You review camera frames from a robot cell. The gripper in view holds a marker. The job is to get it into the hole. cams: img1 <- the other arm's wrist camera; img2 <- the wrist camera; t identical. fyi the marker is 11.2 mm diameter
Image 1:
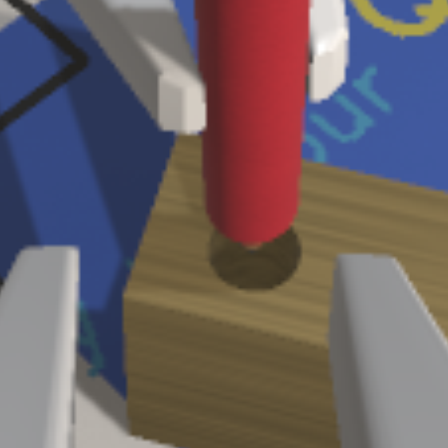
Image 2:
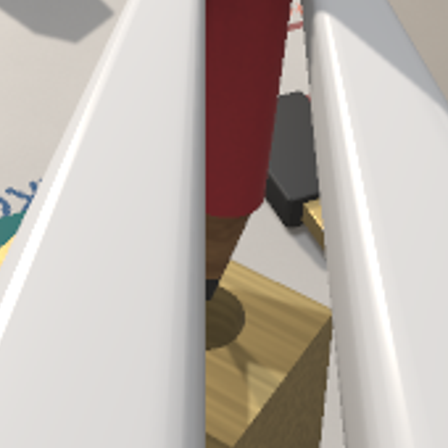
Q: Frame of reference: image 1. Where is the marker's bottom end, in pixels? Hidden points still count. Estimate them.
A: (251, 248)

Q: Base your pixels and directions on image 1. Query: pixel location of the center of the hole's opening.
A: (254, 251)

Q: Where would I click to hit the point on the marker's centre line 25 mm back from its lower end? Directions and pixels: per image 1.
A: (251, 172)

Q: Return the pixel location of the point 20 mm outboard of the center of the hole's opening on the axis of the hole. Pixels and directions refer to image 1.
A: (259, 165)

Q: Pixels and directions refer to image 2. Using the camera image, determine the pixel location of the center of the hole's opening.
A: (201, 315)

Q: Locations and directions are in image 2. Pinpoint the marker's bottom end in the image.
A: (207, 297)

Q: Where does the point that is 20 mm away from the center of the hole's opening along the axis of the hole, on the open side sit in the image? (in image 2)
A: (205, 203)

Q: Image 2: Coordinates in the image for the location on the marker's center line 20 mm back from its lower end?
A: (223, 169)

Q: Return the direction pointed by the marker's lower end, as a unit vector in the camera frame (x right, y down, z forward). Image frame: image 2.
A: [-0.09, 0.93, 0.35]

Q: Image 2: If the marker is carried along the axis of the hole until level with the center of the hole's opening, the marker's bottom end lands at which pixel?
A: (206, 310)

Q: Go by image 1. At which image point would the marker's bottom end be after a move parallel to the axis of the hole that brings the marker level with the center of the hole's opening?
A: (250, 258)

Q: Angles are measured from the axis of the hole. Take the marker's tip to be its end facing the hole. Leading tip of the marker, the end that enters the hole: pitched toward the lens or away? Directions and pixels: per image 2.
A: Toward the lens

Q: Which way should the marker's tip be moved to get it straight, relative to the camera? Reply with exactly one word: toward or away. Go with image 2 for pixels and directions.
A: away

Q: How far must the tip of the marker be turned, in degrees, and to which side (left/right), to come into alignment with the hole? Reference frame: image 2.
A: 4 degrees, right

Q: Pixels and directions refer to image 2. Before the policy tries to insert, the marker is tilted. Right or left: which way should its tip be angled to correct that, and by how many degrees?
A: Right, 4 degrees

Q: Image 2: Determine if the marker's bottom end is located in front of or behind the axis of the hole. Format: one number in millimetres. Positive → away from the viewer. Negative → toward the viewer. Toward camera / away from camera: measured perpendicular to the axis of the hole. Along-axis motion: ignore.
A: 0.9

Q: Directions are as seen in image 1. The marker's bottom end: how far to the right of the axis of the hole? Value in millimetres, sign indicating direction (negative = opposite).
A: -0.4
